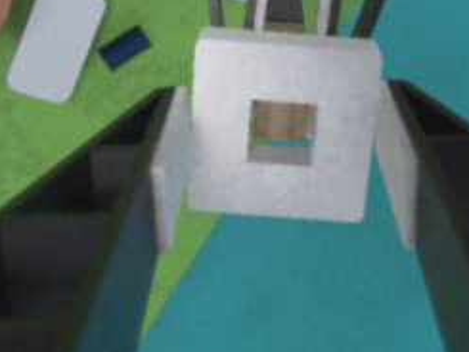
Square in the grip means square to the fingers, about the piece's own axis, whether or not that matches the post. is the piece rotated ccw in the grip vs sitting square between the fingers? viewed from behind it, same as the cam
no
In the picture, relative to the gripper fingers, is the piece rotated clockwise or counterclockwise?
It's rotated clockwise.
